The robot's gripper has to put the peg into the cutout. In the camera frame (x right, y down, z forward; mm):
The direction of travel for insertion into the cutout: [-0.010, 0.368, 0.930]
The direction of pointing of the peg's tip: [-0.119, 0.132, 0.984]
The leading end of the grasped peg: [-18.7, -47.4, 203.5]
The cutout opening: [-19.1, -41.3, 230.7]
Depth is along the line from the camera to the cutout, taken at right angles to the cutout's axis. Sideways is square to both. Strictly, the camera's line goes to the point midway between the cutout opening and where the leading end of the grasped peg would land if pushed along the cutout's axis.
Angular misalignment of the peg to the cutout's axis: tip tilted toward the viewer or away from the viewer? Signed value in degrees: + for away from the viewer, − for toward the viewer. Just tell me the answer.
15
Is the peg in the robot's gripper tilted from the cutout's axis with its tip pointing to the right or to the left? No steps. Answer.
left
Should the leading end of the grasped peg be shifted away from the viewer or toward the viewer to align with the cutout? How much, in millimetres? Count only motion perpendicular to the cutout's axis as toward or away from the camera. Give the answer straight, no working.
away, 4.2 mm
